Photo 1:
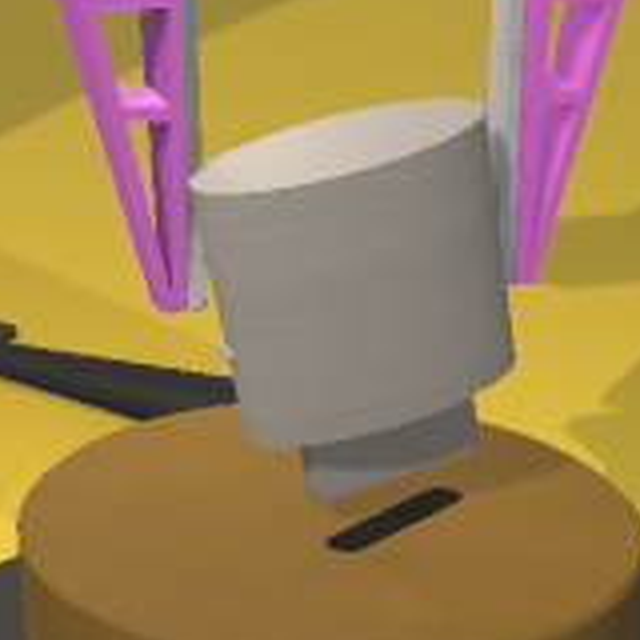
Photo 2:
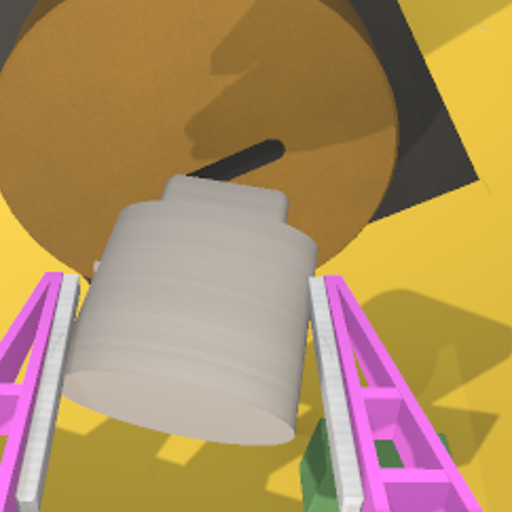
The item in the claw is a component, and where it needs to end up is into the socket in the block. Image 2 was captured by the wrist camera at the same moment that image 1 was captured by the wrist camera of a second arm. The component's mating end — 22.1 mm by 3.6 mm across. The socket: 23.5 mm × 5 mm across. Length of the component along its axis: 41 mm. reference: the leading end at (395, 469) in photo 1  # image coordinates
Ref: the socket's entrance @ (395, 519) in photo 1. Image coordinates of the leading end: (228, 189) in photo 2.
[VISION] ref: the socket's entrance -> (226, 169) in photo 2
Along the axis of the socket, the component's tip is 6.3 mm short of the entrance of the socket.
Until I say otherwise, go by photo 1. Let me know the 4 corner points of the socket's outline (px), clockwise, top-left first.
(317, 542), (437, 485), (469, 496), (350, 555)
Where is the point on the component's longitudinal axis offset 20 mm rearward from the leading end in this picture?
(370, 321)
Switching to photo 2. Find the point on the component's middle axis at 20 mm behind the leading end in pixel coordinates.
(203, 280)
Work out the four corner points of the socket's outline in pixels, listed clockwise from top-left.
(165, 183), (276, 135), (288, 154), (178, 202)
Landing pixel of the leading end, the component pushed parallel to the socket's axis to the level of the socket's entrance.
(227, 167)
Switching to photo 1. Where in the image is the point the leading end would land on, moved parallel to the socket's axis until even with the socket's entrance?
(395, 517)
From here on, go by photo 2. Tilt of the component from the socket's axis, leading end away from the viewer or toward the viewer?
Toward
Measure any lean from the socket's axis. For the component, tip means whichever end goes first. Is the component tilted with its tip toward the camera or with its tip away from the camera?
It's tilted 6° with its tip toward the camera.
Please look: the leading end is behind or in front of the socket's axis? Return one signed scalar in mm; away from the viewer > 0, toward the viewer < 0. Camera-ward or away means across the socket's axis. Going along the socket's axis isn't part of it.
-0.4
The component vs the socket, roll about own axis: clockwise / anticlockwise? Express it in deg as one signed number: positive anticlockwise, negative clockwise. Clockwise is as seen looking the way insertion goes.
-30
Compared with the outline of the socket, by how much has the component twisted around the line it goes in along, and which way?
Clockwise, 30°.
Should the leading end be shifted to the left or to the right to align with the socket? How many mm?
Left, 0.2 mm
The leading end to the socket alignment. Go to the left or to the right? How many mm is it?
Left, 0.2 mm
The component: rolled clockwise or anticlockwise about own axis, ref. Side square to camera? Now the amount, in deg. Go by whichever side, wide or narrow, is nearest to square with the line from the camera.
Anticlockwise, 9°
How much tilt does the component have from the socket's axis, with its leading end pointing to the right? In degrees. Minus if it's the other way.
13
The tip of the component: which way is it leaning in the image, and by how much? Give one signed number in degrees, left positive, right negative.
-13°
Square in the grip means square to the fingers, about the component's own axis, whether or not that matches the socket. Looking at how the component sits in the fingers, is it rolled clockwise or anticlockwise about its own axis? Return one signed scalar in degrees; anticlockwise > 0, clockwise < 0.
1
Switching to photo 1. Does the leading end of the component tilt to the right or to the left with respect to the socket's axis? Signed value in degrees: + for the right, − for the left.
9
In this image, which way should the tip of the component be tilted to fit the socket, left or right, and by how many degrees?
Left, 9 degrees
